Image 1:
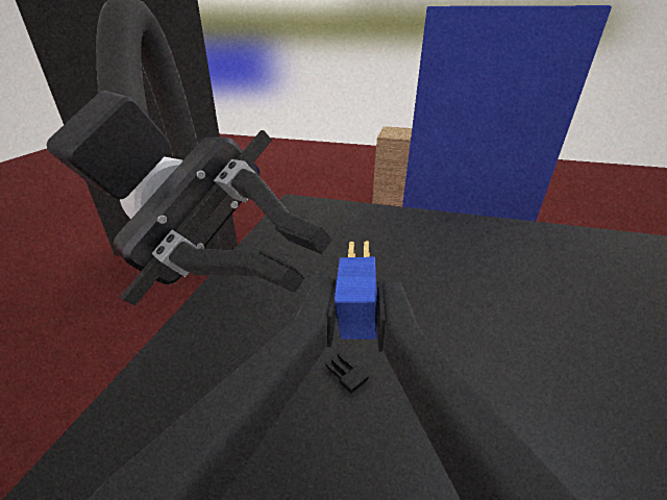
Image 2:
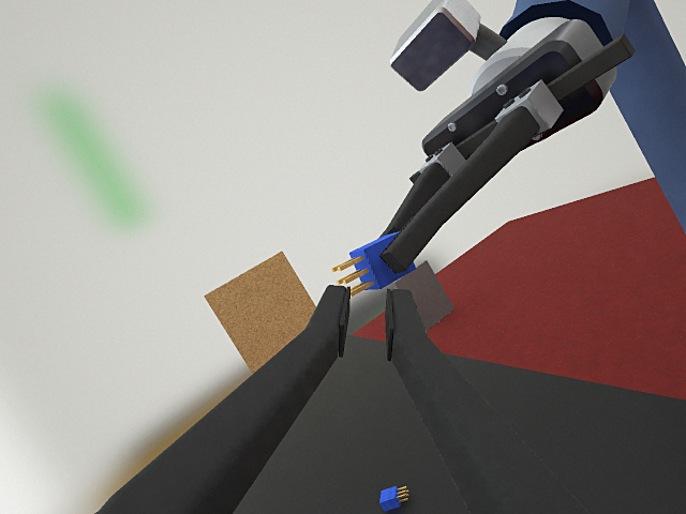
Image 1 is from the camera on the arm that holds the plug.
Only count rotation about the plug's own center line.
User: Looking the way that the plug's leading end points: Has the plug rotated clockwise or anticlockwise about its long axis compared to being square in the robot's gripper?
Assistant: anticlockwise
